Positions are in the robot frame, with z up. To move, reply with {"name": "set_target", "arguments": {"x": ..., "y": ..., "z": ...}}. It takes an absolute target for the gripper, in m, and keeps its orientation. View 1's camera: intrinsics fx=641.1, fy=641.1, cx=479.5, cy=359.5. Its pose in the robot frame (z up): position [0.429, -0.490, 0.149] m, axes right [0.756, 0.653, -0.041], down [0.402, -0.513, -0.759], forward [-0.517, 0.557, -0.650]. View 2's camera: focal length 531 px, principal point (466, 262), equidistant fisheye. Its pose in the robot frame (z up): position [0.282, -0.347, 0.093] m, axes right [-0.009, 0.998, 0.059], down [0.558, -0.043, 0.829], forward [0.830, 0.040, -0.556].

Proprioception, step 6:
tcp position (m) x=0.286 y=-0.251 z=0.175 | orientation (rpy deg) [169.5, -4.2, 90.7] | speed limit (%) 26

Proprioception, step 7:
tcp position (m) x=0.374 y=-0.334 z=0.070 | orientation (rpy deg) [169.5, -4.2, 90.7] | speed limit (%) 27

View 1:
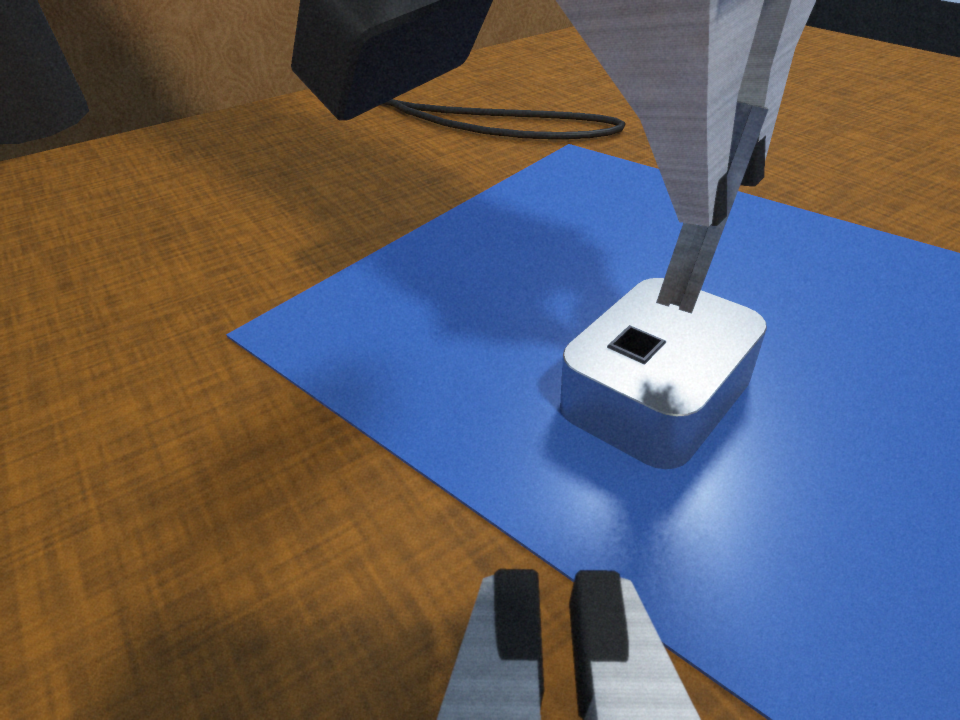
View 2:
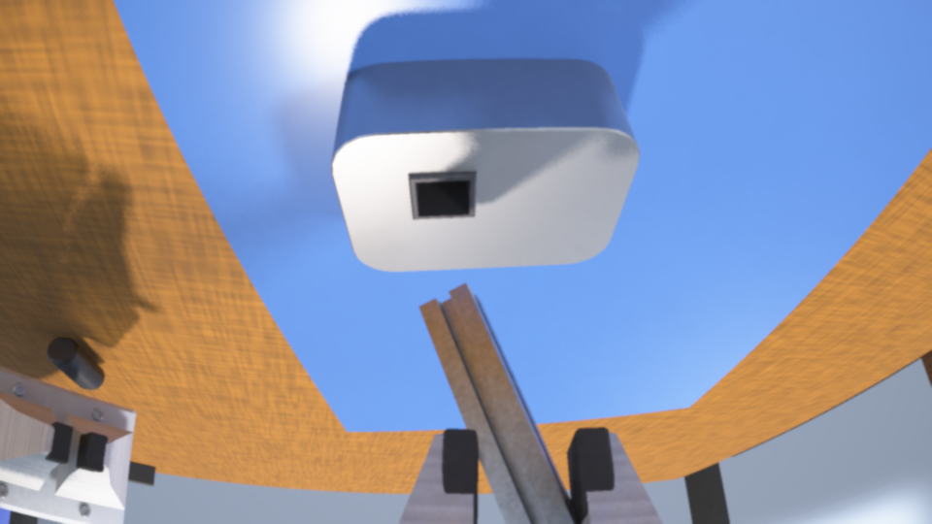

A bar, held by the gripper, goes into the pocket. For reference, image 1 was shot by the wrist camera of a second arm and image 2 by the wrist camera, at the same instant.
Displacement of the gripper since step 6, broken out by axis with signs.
x=0.088 y=-0.083 z=-0.105

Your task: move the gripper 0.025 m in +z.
{"name": "set_target", "arguments": {"x": 0.374, "y": -0.334, "z": 0.095}}

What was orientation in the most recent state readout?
[169.5, -4.2, 90.7]
